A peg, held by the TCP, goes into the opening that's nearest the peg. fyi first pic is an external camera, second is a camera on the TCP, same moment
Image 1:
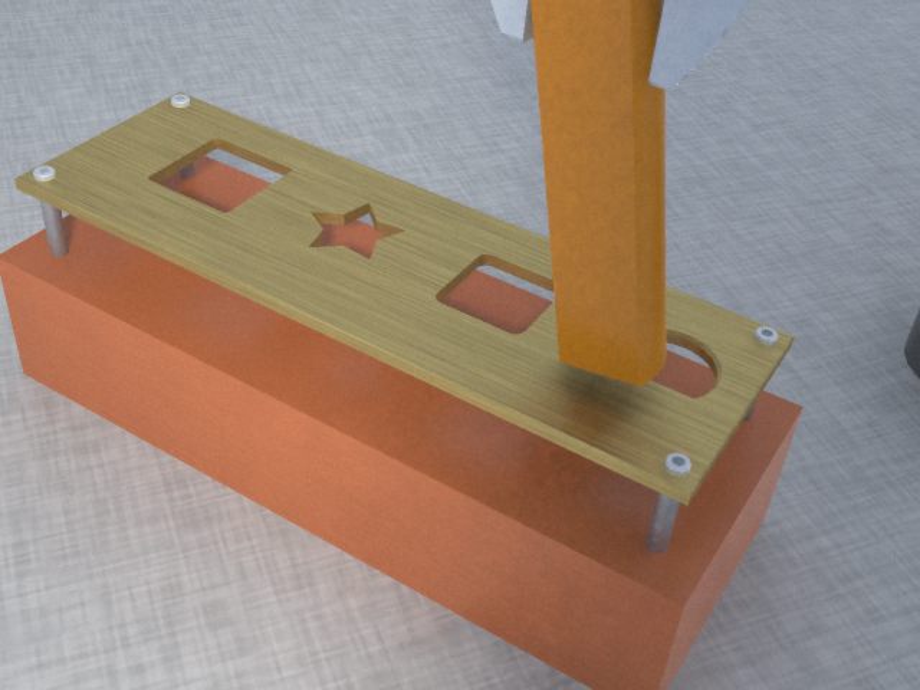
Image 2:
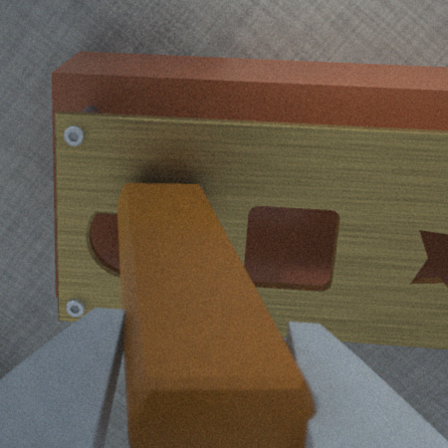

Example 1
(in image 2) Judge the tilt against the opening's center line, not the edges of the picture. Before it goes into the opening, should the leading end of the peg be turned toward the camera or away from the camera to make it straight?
toward
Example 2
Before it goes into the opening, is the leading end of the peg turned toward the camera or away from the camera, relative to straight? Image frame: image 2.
away
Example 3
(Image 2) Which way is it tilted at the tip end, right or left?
left
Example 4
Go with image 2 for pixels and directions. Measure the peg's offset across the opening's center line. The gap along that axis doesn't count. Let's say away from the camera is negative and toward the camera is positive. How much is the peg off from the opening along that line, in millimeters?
+13.8 mm
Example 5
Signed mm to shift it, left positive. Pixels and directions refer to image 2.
6.2 mm
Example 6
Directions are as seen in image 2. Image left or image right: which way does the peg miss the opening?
Image right
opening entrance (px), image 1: (666, 363)
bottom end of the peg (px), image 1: (612, 359)
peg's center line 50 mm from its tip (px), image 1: (604, 166)
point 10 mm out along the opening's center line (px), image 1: (674, 329)
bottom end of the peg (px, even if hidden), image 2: (161, 207)
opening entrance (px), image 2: (130, 239)
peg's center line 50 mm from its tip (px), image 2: (181, 280)
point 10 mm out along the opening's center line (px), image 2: (125, 254)
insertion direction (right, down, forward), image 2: [0.09, -0.31, 0.95]
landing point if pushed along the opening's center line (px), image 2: (162, 199)
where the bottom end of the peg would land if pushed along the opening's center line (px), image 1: (608, 376)
